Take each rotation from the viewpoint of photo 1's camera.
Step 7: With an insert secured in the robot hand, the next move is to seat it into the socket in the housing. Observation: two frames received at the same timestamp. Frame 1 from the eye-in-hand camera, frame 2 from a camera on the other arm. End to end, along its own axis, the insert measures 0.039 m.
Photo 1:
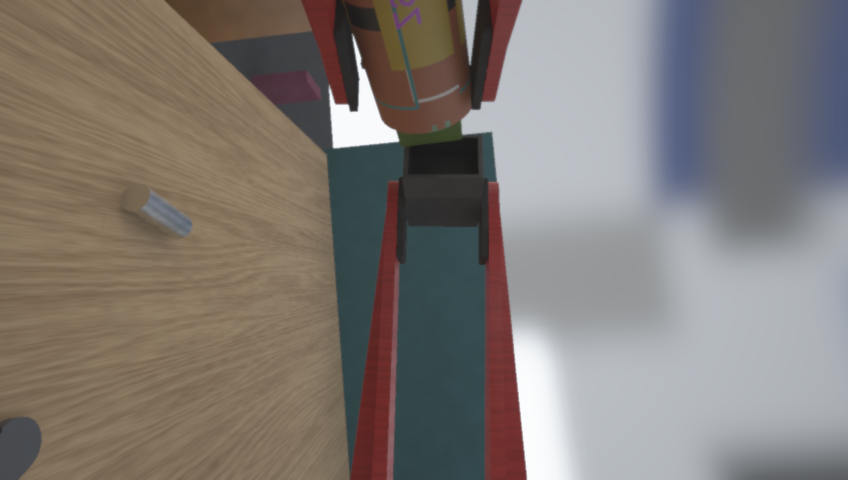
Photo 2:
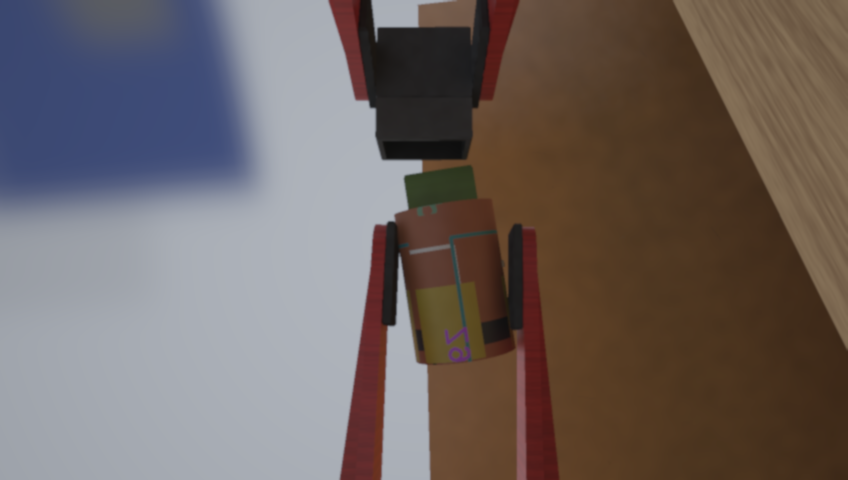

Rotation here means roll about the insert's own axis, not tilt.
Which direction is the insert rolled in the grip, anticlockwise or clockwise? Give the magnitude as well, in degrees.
clockwise, 1.7°
